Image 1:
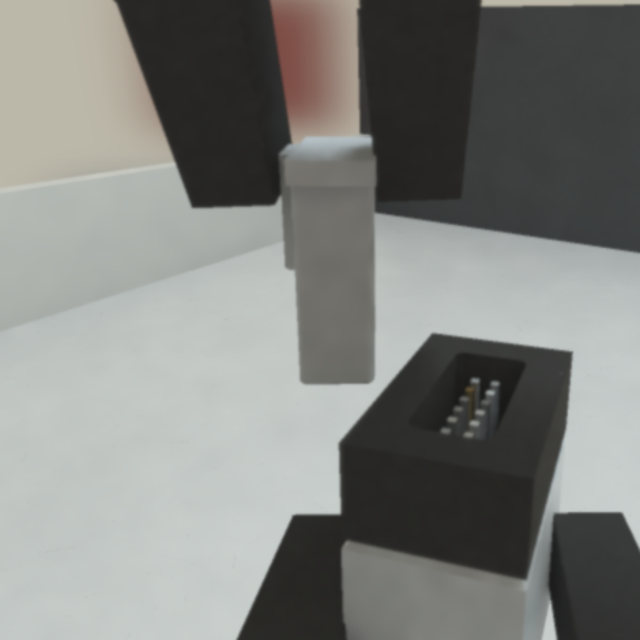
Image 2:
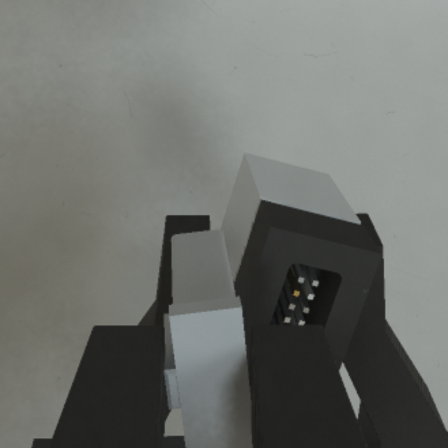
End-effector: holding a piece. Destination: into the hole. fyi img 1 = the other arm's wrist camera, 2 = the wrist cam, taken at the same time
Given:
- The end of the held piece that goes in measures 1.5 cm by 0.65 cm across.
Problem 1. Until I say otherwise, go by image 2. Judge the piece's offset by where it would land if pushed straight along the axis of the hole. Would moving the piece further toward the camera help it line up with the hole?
No
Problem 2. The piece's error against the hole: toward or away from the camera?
Toward
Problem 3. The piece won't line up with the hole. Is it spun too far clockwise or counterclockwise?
It's spun 22° too far counterclockwise.
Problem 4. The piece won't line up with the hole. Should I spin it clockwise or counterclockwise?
Spin it 22° clockwise.
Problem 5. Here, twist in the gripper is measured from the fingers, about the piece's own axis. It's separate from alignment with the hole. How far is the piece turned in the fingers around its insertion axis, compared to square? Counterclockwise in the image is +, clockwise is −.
6°
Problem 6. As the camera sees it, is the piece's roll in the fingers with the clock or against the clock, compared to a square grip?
against the clock
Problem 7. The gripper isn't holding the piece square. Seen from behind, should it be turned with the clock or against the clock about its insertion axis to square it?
It should be turned with the clock.
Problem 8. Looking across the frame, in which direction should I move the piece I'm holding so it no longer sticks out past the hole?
To the right.
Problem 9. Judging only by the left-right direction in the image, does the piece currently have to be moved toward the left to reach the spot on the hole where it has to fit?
No
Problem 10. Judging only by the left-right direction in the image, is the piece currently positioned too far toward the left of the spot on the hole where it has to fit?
Yes
